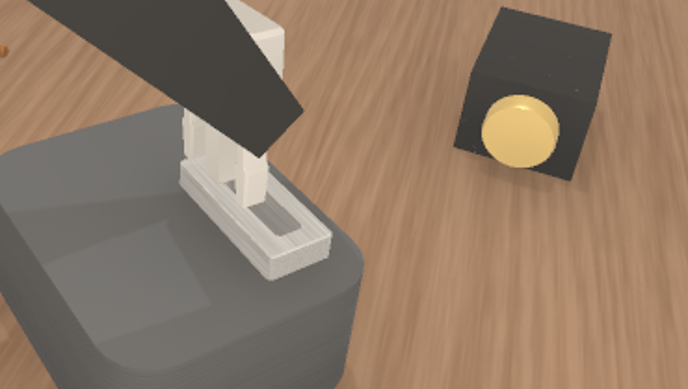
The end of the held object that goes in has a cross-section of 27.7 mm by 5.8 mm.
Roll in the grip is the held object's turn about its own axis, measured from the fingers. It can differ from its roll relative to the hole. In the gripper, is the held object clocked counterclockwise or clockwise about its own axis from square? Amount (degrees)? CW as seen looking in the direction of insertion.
counterclockwise, 5 degrees
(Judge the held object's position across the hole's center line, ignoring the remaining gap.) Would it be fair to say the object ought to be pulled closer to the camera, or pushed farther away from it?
pushed
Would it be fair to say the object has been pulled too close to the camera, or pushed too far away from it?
pulled
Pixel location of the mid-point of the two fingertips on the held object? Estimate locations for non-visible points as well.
(234, 90)
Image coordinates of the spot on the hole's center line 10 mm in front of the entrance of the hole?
(257, 159)
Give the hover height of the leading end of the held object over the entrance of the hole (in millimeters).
8.6 mm
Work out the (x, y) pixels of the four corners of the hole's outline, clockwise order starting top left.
(206, 165), (232, 157), (303, 227), (277, 237)
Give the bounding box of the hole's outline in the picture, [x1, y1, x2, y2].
[206, 157, 303, 237]
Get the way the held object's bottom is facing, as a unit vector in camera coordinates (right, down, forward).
[-0.02, 0.88, 0.47]
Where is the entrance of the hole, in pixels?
(253, 195)
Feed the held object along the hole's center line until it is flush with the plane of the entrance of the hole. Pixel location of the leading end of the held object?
(220, 207)
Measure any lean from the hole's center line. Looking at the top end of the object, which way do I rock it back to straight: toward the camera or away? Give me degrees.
Toward the camera, 5°
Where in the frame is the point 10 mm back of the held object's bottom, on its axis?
(223, 136)
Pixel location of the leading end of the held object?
(223, 176)
